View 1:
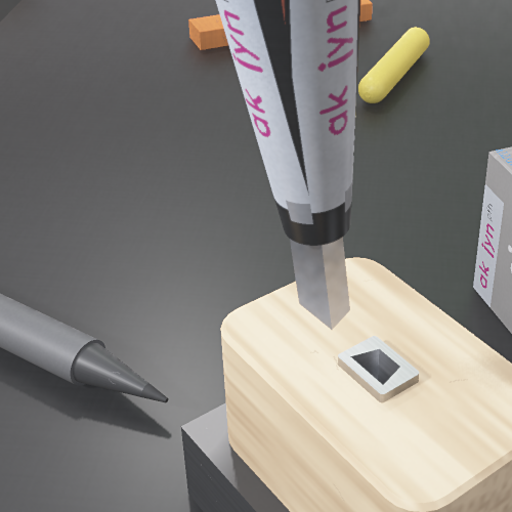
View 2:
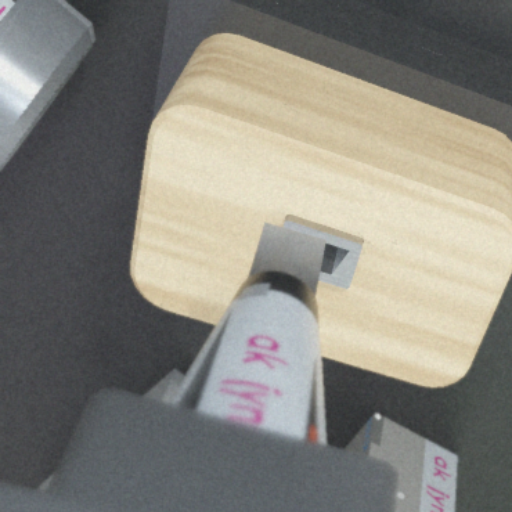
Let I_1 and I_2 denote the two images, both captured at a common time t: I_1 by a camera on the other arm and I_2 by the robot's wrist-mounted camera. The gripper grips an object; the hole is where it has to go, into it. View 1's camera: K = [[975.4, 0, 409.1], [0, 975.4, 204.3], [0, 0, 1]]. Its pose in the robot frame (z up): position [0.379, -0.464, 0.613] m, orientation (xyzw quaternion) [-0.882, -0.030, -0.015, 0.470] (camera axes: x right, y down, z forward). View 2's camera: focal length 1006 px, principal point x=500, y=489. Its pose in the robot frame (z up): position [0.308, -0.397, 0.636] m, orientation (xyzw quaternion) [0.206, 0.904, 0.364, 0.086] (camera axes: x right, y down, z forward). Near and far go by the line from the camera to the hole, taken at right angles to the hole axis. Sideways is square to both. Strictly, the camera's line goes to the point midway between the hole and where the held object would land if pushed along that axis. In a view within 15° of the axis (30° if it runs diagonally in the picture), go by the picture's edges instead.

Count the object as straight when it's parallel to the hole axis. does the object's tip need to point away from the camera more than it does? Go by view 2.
no
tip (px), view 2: x=291, y=246
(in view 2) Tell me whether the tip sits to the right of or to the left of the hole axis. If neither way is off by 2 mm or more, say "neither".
left
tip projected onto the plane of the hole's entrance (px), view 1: x=326, y=414
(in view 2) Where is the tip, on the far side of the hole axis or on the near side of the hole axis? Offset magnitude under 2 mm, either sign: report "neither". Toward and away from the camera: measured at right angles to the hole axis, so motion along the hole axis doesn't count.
near side
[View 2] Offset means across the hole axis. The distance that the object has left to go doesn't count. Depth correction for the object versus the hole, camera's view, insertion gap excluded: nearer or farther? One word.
farther
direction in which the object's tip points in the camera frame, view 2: [-0.05, -0.63, 0.78]
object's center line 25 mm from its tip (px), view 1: x=312, y=183
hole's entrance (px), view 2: x=317, y=255
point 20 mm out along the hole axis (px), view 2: x=300, y=324
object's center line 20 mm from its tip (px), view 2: x=274, y=316
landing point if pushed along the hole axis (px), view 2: x=315, y=168
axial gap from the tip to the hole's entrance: 23.5 mm
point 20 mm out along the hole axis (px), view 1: x=382, y=279
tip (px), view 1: x=327, y=310
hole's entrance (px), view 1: x=378, y=364
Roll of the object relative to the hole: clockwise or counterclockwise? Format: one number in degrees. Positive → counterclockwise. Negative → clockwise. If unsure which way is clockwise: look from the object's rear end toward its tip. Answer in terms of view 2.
+1
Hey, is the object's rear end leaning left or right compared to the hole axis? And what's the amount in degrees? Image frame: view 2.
1° right
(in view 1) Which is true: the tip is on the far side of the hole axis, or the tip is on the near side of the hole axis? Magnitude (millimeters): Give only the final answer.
12.8 mm to the near side
